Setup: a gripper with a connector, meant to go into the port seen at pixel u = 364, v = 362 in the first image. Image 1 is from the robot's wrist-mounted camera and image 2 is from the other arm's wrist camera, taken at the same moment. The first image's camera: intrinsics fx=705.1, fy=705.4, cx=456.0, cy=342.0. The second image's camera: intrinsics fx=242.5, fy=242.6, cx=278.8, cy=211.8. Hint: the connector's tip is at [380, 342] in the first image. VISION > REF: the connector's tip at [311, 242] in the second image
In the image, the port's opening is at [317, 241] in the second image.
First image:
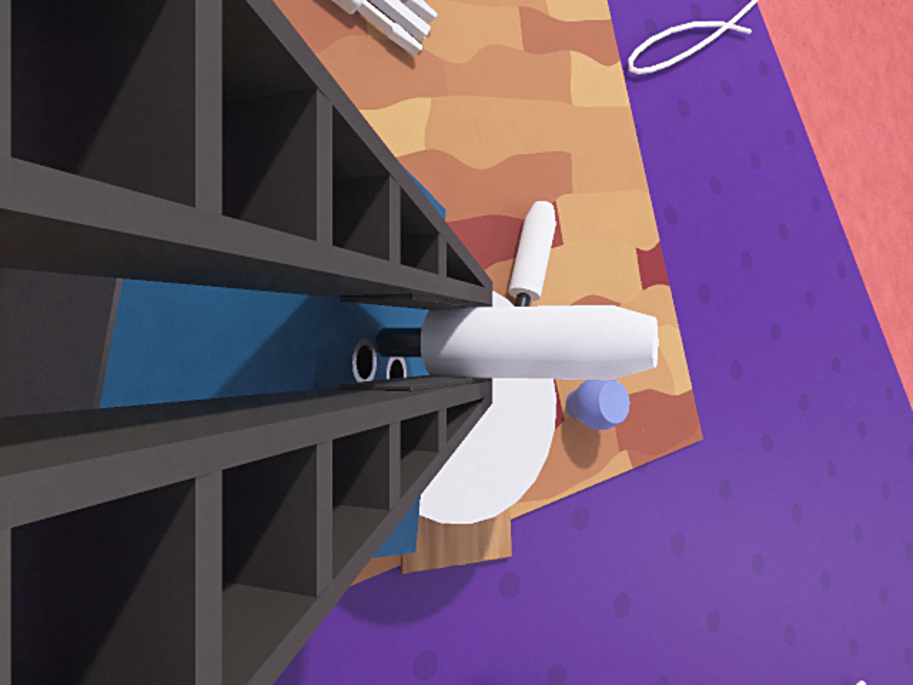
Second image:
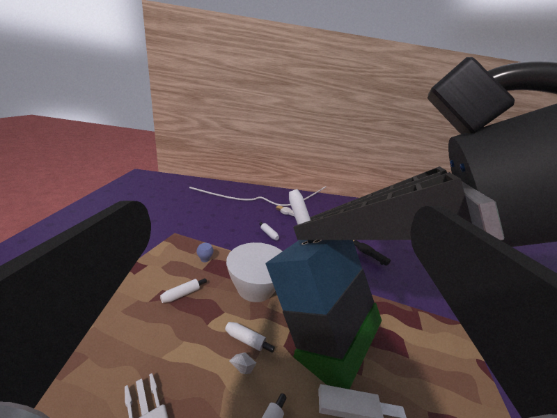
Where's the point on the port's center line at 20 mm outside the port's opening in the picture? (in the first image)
[468, 363]
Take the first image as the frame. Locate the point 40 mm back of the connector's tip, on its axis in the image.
[597, 342]
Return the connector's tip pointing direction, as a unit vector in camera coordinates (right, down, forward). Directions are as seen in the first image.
[-0.93, 0.00, 0.38]
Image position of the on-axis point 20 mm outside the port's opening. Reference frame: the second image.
[310, 220]
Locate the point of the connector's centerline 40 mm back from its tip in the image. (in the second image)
[296, 200]
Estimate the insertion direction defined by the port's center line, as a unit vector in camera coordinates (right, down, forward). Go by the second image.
[0.34, 0.94, 0.09]
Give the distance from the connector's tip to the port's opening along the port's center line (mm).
1 mm
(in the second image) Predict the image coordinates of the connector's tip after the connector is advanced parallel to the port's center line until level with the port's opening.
[311, 243]
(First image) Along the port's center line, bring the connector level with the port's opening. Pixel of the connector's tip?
[376, 342]
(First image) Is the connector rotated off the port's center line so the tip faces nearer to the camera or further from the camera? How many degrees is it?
0°
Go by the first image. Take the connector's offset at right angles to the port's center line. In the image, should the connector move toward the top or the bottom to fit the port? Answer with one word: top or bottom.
bottom
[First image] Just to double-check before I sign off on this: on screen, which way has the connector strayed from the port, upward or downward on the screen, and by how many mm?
Upward, 4 mm
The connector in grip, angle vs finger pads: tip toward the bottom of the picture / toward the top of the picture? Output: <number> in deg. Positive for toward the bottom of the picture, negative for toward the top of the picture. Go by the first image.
0
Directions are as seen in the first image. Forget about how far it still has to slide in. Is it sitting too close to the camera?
No
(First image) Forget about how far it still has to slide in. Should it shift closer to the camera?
Yes
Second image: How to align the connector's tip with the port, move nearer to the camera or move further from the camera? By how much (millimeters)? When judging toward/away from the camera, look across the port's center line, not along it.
further, 1 mm
